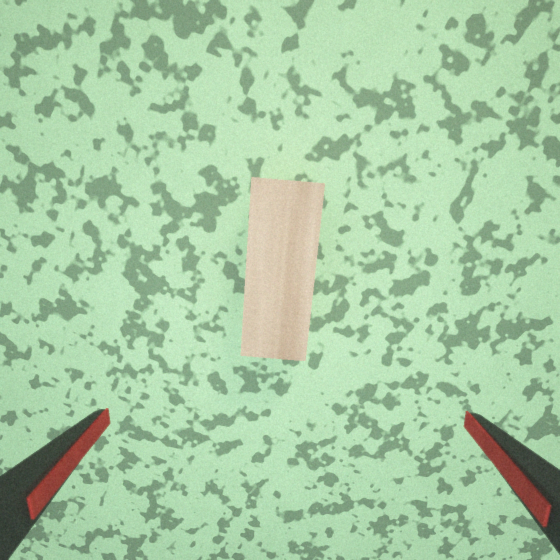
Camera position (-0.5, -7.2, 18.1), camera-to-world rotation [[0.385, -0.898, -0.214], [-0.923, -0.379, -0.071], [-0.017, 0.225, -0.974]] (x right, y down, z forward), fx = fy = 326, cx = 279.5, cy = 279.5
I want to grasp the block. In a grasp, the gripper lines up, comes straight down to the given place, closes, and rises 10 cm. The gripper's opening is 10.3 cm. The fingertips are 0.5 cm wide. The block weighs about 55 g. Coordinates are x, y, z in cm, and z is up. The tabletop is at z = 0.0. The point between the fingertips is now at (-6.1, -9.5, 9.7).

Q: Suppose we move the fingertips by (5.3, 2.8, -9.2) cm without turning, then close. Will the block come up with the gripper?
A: Yes
